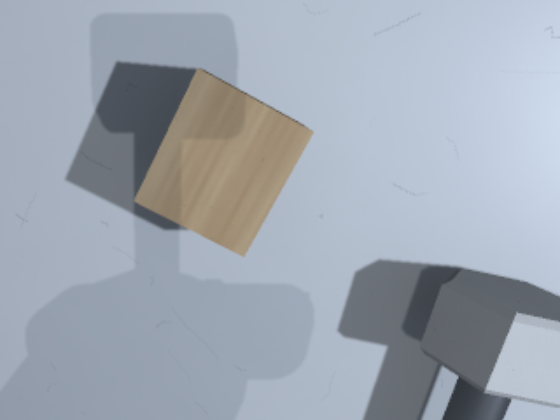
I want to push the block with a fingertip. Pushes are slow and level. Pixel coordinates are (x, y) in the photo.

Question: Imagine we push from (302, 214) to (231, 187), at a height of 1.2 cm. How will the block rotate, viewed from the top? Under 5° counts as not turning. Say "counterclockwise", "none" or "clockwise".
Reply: clockwise

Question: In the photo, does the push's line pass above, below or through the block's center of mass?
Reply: Below it

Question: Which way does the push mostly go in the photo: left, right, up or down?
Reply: left
